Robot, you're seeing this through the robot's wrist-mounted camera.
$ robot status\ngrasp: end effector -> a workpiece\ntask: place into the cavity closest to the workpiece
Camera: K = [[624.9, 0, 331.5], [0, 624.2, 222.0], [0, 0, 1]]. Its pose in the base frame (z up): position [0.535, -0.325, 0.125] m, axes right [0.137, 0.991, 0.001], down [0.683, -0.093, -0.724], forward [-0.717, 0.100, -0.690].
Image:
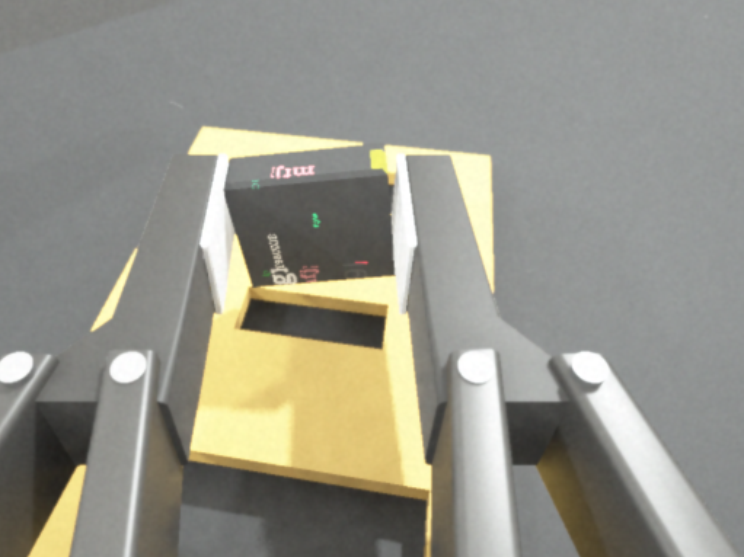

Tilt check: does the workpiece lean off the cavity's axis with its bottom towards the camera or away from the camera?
towards

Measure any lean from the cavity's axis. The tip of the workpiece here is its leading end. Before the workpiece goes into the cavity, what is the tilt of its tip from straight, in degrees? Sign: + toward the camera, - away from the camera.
+2°

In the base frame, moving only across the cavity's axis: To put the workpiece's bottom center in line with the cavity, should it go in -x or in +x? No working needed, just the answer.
+x

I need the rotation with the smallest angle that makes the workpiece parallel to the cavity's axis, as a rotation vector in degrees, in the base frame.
[-7, 2, 0]
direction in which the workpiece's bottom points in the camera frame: [0.12, 0.73, 0.67]

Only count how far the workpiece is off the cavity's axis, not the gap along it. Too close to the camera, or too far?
Too far.
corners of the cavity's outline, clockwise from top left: (248, 286), (388, 304), (382, 349), (233, 328)
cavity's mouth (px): (312, 316)

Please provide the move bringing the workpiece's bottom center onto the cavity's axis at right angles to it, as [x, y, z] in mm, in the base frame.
[3.1, -3.2, 0.0]
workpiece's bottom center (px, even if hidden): (324, 268)
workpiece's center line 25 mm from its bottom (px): (307, 180)

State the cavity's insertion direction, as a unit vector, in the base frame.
[0.00, 0.00, -1.00]

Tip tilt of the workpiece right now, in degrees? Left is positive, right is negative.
-7°

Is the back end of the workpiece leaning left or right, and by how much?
Left, 7°

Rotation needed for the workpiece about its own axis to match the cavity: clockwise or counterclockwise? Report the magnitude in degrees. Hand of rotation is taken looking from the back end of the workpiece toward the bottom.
clockwise, 10°
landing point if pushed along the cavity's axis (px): (324, 304)
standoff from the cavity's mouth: 12.6 mm
